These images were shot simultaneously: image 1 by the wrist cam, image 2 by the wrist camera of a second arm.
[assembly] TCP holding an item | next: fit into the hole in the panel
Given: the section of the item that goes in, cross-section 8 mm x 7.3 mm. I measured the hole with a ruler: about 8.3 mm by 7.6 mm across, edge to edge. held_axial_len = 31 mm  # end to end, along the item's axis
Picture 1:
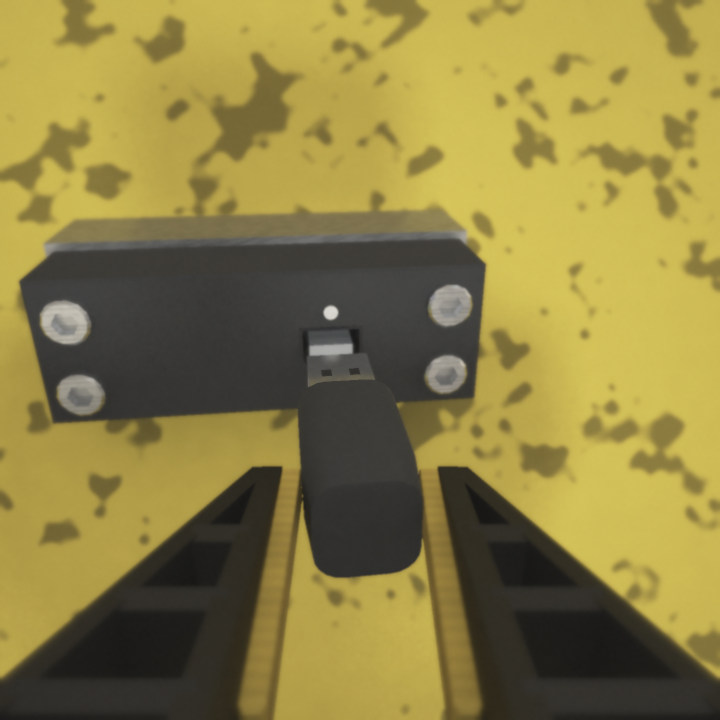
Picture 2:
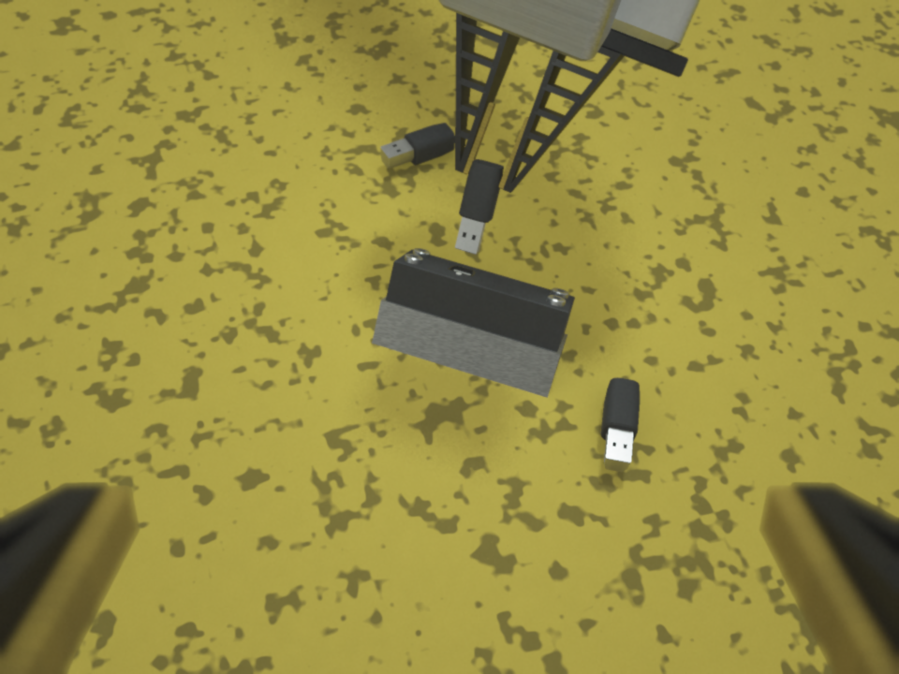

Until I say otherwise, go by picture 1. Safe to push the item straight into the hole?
Yes. It's lined up and straight, so push it straight in.
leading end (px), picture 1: [337, 378]
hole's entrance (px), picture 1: [331, 353]
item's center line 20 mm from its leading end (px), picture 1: [353, 461]
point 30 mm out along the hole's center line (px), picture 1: [355, 472]
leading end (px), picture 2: [467, 249]
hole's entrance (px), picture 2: [462, 270]
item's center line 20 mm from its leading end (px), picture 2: [480, 195]
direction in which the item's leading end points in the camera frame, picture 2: [-0.22, 0.91, 0.34]
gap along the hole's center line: 8.0 mm
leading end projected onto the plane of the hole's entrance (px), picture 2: [462, 270]
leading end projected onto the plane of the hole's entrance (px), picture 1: [332, 353]
